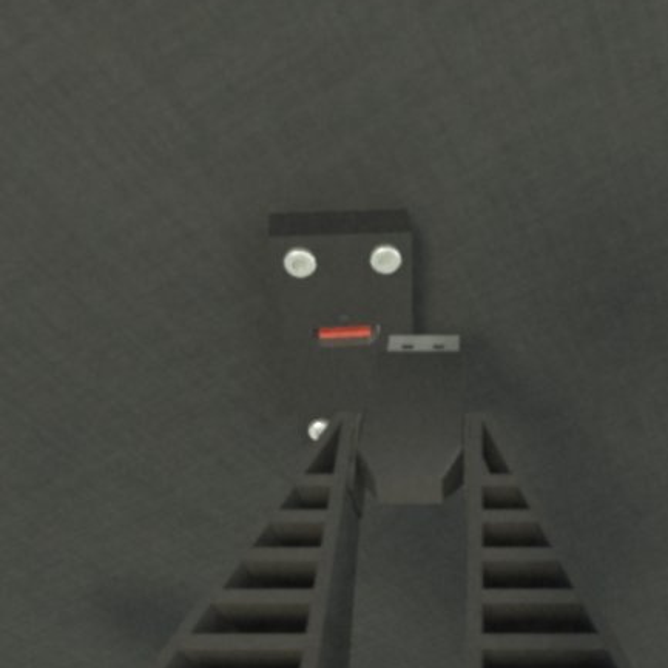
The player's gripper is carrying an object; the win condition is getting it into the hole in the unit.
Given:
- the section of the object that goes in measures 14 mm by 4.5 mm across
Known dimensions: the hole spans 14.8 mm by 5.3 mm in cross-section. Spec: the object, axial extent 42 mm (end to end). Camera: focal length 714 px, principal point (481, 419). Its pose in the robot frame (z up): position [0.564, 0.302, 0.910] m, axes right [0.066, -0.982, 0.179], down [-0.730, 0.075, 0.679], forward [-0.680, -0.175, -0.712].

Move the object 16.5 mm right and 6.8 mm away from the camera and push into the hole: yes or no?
No. That move goes the wrong way. Tilt the object's back end 10° right and 4° away from the camera, pivoting on its tip. Turn it 3° clockwise, as seen from its back end. Shift the object 16.5 mm left and 6.8 mm away from the camera. Then slide it straight in.
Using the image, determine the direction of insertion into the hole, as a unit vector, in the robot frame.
[0.00, 0.00, -1.00]
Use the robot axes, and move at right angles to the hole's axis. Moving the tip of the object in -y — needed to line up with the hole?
No
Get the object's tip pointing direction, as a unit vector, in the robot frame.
[-0.05, -0.18, -0.98]
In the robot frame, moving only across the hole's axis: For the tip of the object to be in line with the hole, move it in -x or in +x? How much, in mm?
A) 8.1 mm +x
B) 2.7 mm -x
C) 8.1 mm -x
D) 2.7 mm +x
C
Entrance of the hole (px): (345, 336)
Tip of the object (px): (425, 343)
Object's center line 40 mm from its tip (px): (410, 482)
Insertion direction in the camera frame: [-0.18, -0.68, 0.71]
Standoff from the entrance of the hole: 14.9 mm
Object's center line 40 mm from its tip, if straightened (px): (454, 490)
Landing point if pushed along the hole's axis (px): (416, 302)
